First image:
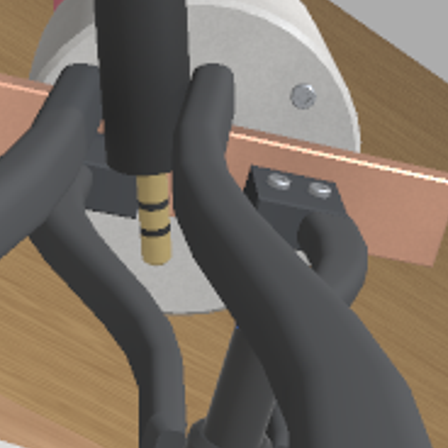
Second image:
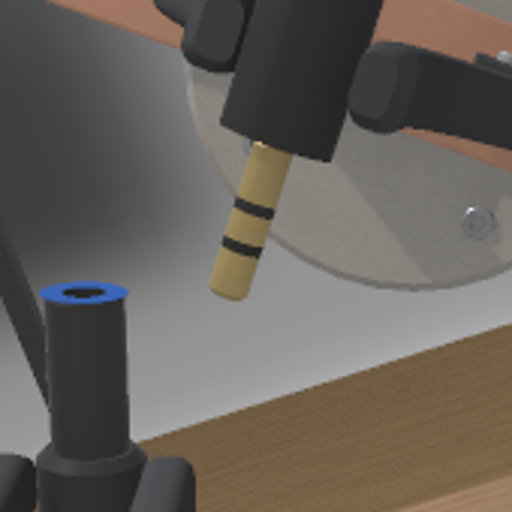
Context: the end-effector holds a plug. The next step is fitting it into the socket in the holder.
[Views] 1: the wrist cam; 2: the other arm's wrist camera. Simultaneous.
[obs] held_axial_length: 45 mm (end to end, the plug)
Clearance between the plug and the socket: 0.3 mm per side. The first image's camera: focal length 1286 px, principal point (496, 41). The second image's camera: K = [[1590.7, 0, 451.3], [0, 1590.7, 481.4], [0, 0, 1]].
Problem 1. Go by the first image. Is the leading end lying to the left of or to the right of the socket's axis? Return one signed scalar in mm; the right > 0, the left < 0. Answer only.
-14.7
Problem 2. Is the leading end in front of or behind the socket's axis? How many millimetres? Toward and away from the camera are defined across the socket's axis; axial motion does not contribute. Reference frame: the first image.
5.1 mm behind
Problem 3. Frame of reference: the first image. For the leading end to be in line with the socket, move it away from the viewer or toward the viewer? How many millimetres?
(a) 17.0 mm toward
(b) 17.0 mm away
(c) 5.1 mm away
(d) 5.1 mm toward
d
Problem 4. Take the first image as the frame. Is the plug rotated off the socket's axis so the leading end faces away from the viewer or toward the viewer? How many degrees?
7° away
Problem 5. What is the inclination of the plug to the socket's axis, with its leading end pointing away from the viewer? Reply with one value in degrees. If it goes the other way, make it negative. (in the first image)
7
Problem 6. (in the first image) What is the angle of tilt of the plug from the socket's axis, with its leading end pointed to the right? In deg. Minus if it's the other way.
17
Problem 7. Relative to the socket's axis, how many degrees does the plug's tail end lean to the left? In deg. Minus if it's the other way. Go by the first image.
17
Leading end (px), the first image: (157, 260)
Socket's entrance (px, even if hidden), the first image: (267, 325)
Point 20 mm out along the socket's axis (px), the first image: (315, 174)
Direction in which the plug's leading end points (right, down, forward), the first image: [-0.04, 0.93, 0.36]
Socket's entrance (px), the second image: (84, 292)
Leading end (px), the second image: (226, 296)
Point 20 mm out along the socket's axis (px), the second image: (74, 68)
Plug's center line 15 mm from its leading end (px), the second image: (279, 130)
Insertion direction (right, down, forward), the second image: [-0.04, 0.93, 0.35]
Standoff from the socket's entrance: 2.0 mm
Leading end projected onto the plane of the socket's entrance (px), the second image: (226, 318)
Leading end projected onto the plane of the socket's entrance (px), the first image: (153, 275)
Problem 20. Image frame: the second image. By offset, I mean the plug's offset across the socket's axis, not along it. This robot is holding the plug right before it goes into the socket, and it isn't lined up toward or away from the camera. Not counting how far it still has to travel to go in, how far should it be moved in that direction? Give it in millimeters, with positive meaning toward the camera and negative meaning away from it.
-9.3 mm
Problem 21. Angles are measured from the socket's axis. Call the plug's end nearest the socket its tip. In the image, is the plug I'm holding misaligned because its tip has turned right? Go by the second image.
No
